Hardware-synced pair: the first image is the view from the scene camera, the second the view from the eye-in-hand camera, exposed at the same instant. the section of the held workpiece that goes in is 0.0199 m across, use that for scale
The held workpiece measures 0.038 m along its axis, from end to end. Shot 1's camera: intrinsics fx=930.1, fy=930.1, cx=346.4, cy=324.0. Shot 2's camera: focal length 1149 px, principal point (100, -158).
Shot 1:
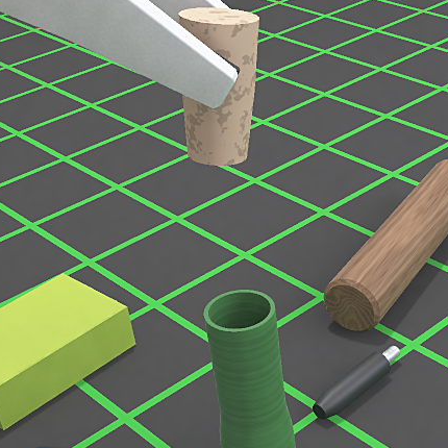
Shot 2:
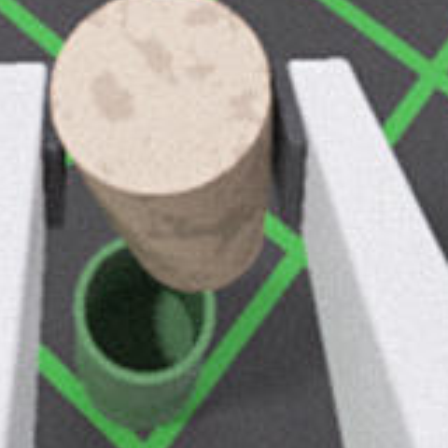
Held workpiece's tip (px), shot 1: (217, 155)
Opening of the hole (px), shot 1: (239, 310)
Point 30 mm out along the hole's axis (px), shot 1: (228, 230)
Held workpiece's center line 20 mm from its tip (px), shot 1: (218, 85)
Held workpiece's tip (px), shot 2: (196, 220)
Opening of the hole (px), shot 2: (144, 306)
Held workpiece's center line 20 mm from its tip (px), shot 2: (178, 158)
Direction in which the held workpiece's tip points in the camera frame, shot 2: [0.16, 0.60, 0.79]
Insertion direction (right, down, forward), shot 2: [0.02, 0.51, 0.86]
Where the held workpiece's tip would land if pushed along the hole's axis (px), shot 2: (176, 299)
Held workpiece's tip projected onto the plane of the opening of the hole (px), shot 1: (240, 319)

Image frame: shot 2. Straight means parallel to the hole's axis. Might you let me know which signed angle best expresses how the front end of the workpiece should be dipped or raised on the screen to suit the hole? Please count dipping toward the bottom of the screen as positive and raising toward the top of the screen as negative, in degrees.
-7°

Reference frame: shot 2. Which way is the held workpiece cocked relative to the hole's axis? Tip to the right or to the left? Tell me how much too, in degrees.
8° right

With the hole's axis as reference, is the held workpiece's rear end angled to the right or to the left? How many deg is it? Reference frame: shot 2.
8° left

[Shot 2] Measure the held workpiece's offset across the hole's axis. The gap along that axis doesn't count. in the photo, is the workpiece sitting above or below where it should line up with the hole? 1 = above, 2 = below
1
